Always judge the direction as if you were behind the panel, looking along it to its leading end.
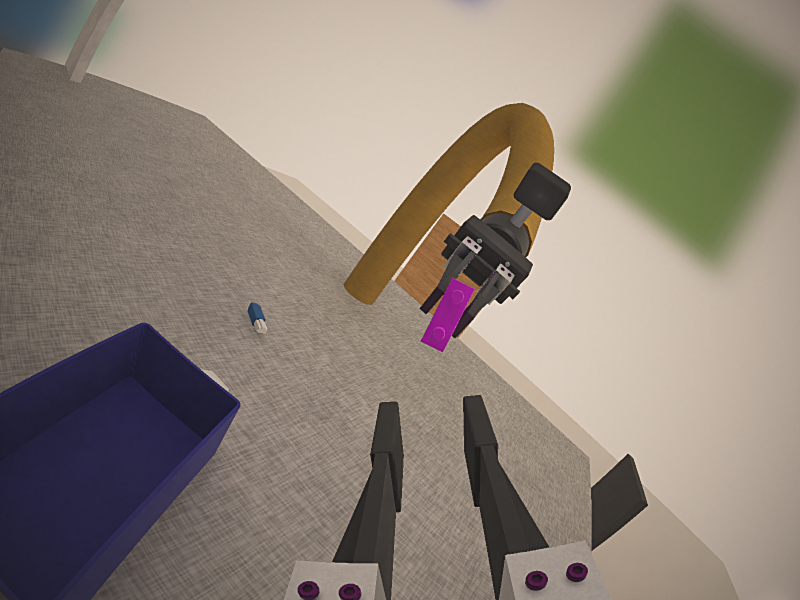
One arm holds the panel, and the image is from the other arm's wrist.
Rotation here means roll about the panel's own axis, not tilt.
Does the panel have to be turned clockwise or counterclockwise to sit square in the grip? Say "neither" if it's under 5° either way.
Counterclockwise
